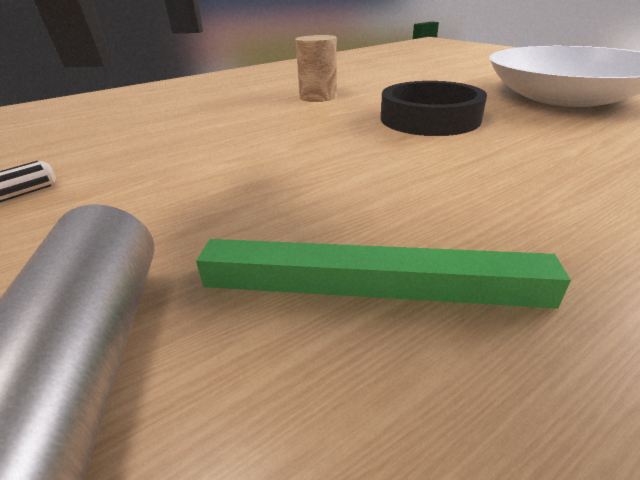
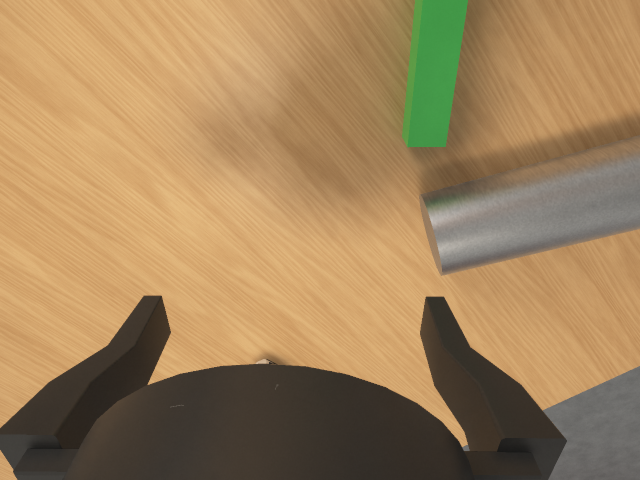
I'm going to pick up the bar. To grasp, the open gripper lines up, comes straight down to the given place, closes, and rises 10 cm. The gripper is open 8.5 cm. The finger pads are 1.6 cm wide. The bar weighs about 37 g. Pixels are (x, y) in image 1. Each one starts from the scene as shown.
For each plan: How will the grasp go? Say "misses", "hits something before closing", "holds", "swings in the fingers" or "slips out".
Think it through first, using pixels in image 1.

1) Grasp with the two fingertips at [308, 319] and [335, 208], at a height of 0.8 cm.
Way in: clear.
The fingers overlap it by 0.8 cm from their tips.
Width at the pads: 1.7 cm
Once gripped, the pads press on it head-on.
Weight: about 37 g
Center of mass: [371, 271], 2.3 cm horizontally from the middle of where it's gripped
The pads can hold that.
Answer: holds

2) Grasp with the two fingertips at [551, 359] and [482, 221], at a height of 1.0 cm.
Way in: clear.
The fingers overlap it by 0.5 cm from their tips.
Width at the pads: 1.7 cm
Once gripped, the pads press on it head-on.
Weight: about 37 g
Center of mass: [371, 271], 5.8 cm horizontally from the middle of where it's gripped
The pads can hold that.
Answer: holds

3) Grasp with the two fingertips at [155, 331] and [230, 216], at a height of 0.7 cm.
Way in: a finger hits the solid steel rod at [103, 291].
Answer: hits something before closing

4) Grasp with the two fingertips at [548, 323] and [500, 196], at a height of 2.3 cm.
Way in: clear.
Between the pads: nothing. They close 0.7 cm short of it.
Answer: misses
